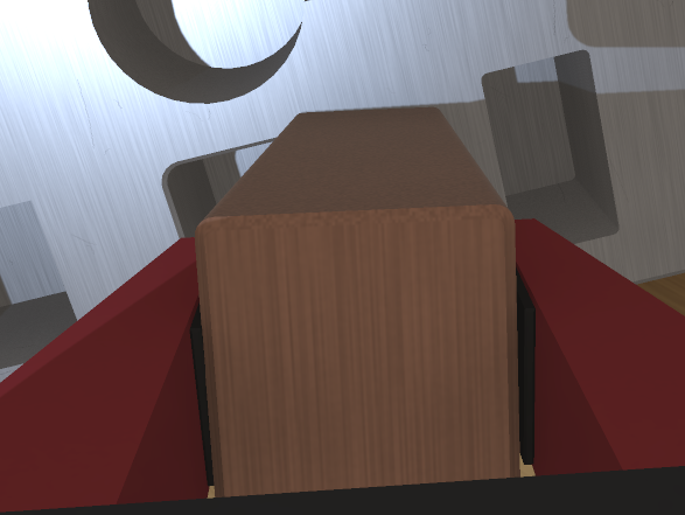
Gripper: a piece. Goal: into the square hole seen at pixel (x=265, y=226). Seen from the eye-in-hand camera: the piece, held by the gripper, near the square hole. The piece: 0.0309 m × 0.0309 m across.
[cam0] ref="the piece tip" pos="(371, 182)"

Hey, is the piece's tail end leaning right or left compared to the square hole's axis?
Left
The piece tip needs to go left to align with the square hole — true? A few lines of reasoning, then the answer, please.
Tip at (371, 182), square hole at (265, 226)
Gap along the axis ≈ 2.6 mm
Pushed straight in, it lands at (370, 178)
Its miss has a component of 101.5 px right
Scale that way ≈ 4.67 px/mm
Offset = 101.5 / 4.67 = 21.7 mm
=> Yes
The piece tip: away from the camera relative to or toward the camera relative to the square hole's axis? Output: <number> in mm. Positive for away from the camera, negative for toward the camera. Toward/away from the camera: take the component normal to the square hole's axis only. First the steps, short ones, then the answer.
Tip at (371, 182), square hole at (265, 226)
Gap along the axis ≈ 2.6 mm
Pushed straight in, it lands at (370, 178)
Its miss has a component of 55.8 px toward the camera
Scale that way ≈ 4.39 px/mm
Offset = 55.8 / 4.39 = 12.7 mm
=> -12.7
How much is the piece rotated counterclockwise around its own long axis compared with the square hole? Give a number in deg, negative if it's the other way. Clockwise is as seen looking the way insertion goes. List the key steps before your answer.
Across its tip, its midline runs from (303, 184) to (438, 179)
Matched to the square hole, that would run from (305, 197) to (436, 166)
So it's rolled about 11° clockwise
=> -11
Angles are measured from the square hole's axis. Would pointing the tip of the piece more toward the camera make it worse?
No
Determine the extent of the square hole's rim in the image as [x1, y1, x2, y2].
[161, 130, 363, 316]
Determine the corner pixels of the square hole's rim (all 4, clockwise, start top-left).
(161, 170), (323, 130), (363, 279), (209, 316)
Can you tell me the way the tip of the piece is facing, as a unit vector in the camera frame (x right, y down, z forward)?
[-0.02, -0.16, 0.99]
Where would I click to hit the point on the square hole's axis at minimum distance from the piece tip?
(264, 230)
